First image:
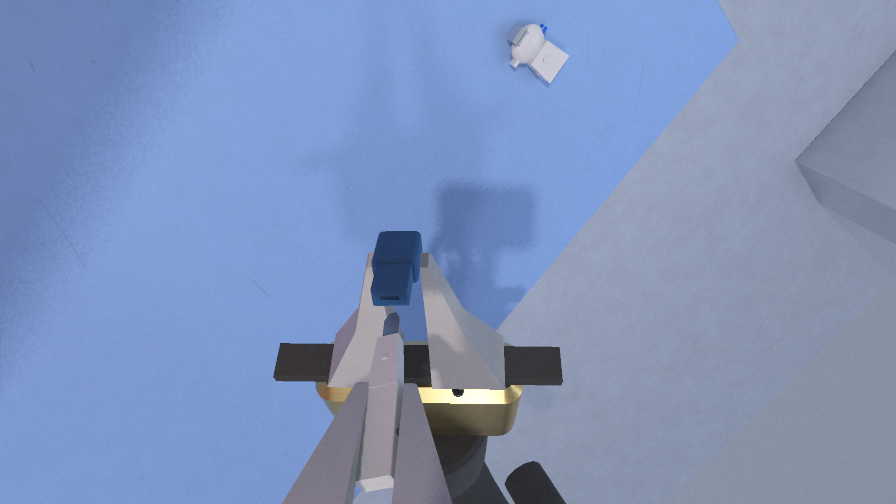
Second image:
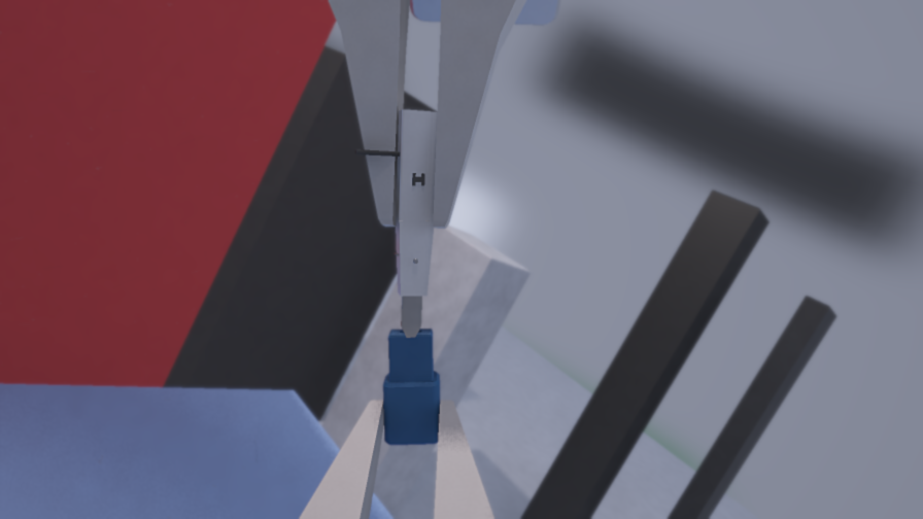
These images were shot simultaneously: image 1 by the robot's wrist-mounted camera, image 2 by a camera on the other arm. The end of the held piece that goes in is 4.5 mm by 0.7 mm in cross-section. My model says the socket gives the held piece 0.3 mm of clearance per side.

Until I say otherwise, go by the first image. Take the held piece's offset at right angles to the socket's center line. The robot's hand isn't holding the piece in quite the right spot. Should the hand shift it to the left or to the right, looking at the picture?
It should shift it to the left.
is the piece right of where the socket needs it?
yes
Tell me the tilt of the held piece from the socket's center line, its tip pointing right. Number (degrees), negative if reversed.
-3
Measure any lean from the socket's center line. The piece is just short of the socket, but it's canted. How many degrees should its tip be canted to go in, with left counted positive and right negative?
-3°
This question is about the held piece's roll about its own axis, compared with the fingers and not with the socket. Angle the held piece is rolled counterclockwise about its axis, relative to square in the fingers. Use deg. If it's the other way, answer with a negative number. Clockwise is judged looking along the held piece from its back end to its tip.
19
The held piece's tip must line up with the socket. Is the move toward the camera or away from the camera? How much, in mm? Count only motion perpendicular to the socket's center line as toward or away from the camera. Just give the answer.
Toward, 5.2 mm
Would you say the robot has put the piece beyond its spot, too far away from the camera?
Yes
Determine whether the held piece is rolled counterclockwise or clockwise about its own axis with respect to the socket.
Counterclockwise
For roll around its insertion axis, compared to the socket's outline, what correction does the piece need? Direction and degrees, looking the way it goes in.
Clockwise 14°
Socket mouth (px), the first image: (389, 298)
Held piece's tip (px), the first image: (393, 313)
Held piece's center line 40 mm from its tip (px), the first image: (380, 443)
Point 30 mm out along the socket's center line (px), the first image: (372, 387)
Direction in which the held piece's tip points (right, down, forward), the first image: [-0.01, -0.60, 0.80]
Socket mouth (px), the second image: (410, 331)
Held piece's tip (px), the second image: (410, 337)
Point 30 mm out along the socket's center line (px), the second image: (407, 202)
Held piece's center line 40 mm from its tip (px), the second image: (417, 155)
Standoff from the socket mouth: 0.2 mm
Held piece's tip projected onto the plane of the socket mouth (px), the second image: (410, 338)
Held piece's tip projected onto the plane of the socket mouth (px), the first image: (393, 312)
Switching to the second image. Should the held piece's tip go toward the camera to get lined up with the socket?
No
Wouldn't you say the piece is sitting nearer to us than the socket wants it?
Yes
